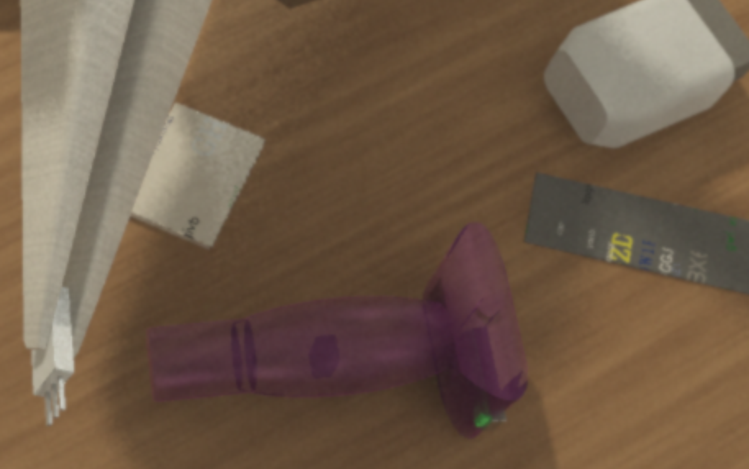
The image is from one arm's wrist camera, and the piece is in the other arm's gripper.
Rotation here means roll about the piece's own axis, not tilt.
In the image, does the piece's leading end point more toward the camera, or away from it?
Toward
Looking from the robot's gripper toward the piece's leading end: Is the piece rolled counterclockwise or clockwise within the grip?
Clockwise
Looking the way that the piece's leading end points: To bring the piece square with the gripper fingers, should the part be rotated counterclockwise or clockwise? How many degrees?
Counterclockwise, 14 deg
